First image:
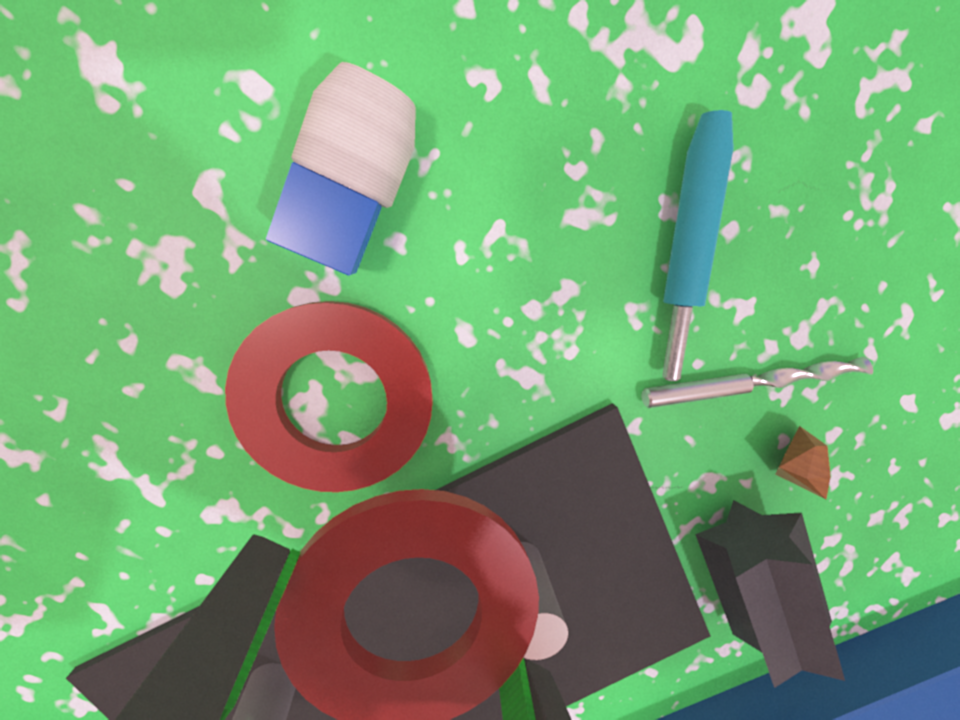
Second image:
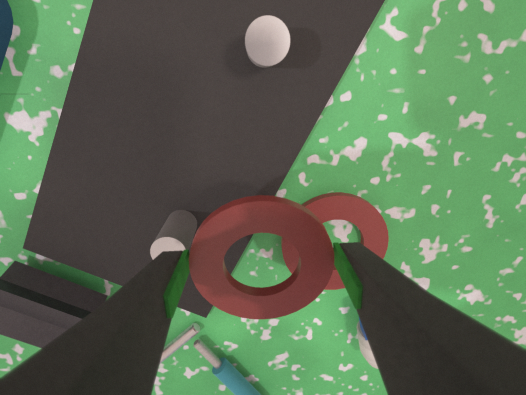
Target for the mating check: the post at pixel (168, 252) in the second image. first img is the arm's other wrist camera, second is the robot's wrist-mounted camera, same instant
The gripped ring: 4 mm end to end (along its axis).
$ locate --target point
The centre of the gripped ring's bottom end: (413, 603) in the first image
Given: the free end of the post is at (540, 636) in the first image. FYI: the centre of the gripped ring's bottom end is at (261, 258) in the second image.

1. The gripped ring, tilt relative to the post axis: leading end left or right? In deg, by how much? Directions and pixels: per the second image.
left, 1.5°
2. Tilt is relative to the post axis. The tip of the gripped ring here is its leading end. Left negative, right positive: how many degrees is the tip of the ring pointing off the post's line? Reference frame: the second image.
-1.5°
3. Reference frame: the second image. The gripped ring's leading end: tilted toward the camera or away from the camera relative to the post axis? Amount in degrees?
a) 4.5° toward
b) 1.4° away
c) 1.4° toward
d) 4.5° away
a
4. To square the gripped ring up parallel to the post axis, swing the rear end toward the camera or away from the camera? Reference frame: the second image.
toward
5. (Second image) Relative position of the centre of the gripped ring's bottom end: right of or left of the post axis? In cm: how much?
right, 2.96 cm
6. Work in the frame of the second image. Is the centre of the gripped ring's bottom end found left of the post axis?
no
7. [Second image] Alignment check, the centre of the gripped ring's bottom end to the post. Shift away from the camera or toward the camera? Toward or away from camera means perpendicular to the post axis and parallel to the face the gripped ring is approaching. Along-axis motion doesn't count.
away
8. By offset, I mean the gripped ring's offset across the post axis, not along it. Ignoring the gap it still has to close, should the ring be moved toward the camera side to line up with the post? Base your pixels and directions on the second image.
No
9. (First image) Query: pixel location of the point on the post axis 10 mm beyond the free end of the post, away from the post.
(553, 683)
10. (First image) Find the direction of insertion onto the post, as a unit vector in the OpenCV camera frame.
[-0.12, -0.25, 0.96]
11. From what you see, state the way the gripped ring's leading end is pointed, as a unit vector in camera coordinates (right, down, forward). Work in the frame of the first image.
[-0.16, -0.18, 0.97]
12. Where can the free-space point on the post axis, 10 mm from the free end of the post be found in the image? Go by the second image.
(160, 270)
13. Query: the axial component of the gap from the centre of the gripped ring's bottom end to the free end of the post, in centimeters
0.64 cm
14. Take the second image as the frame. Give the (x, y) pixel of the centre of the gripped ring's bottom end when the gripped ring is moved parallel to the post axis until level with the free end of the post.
(261, 247)
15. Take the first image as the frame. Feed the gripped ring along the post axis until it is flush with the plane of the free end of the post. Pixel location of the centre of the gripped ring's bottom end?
(414, 577)
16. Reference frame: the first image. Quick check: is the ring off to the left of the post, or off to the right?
It's off to the left.
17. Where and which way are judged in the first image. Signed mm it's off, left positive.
23.2 mm
